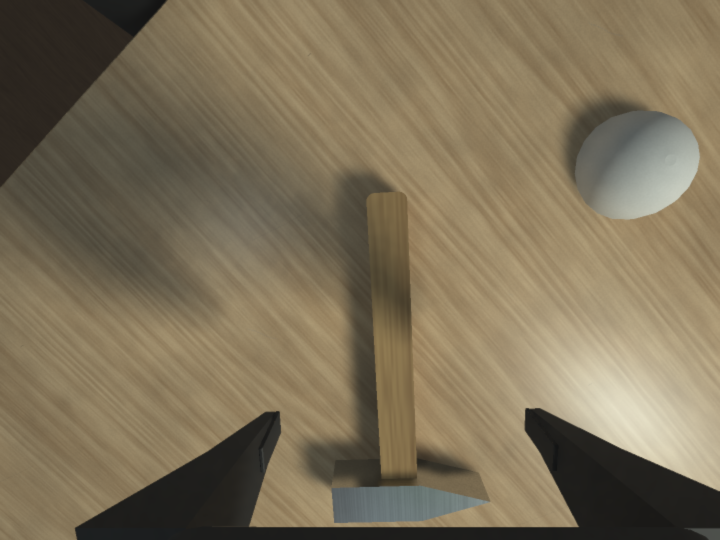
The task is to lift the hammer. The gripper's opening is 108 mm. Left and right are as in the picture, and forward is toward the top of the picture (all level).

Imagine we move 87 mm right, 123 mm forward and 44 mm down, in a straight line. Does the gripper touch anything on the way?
Yes.

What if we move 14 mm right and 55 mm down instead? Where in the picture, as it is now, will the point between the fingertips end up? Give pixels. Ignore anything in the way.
(418, 367)

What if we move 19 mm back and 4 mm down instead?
(399, 453)

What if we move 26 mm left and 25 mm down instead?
(346, 390)

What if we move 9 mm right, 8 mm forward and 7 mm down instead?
(419, 395)
